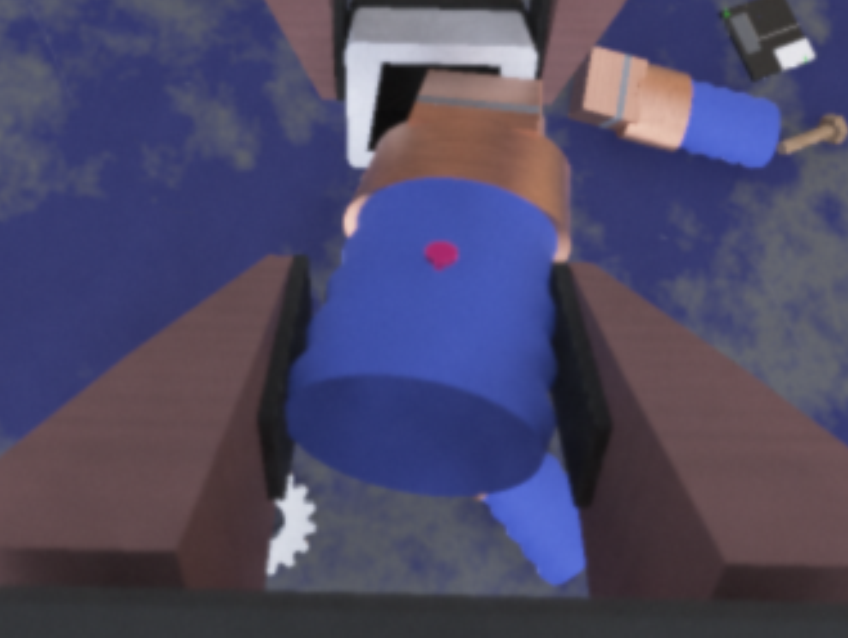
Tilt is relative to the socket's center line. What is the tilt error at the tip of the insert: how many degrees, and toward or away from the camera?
2.0° away from the camera
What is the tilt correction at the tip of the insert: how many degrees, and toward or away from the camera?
2.0° toward the camera
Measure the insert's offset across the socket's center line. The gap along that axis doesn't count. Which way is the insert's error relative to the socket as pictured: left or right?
Right
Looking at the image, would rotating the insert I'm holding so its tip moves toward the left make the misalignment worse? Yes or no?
No
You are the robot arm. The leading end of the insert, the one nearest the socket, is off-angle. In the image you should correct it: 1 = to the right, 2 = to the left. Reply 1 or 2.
2
